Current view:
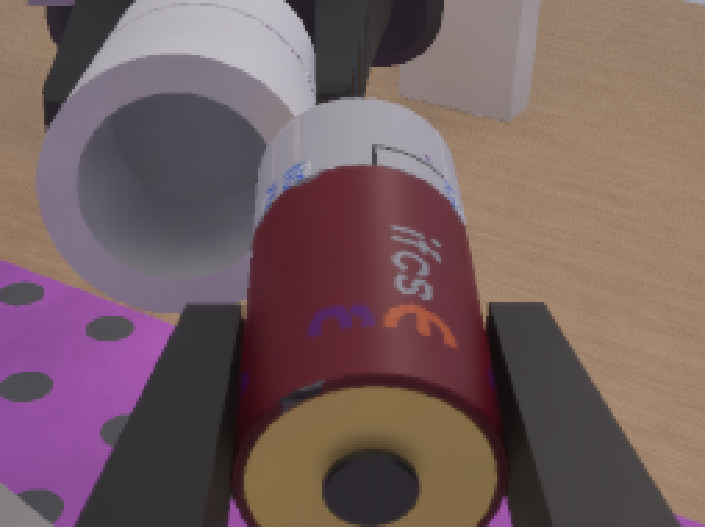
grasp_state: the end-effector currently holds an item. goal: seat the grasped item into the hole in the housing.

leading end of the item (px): (357, 182)
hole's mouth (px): (177, 187)
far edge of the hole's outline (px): (169, 278)
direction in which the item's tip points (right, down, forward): [-0.04, -0.44, 0.90]
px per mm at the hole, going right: 7.5
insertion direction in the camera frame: [-0.05, -0.25, 0.97]
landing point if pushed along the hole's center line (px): (355, 168)
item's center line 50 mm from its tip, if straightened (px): (376, 391)
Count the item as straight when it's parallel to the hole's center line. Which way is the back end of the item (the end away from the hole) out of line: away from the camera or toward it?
Away from the camera
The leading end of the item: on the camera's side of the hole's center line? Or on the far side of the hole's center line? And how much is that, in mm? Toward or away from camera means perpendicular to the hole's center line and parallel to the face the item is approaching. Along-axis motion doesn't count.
camera's side, 5.2 mm
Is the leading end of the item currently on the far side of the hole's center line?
no
